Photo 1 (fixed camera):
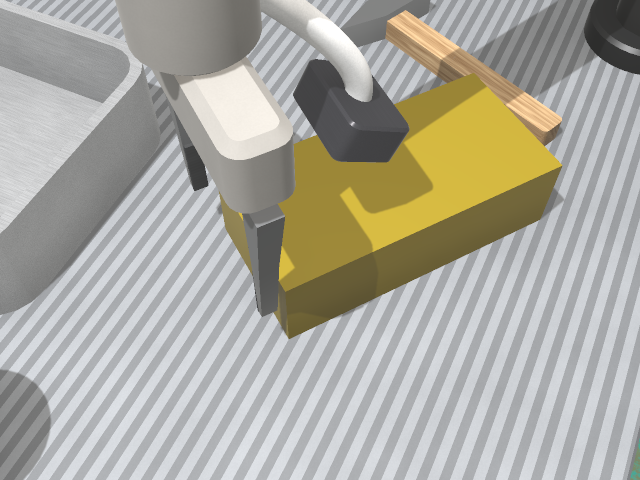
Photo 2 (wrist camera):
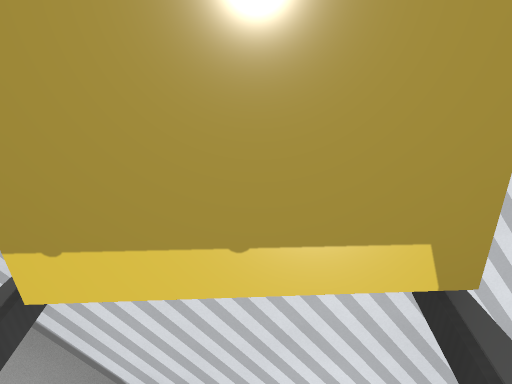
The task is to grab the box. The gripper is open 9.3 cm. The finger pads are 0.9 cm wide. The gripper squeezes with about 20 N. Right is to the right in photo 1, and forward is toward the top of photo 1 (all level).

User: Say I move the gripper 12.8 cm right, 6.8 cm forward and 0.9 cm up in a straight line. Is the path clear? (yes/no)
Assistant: no
